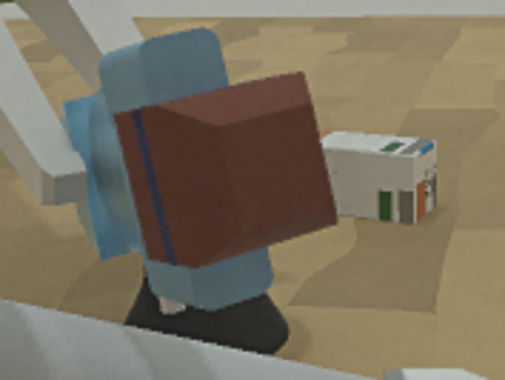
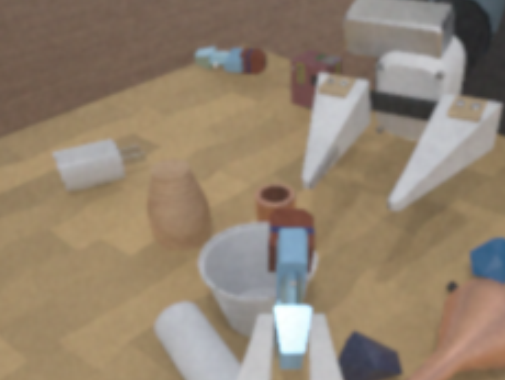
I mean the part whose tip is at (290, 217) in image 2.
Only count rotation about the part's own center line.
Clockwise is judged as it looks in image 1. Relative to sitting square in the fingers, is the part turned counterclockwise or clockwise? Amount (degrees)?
counterclockwise, 4 deg

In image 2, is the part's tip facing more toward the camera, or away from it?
away

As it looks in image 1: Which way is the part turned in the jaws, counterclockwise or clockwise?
counterclockwise
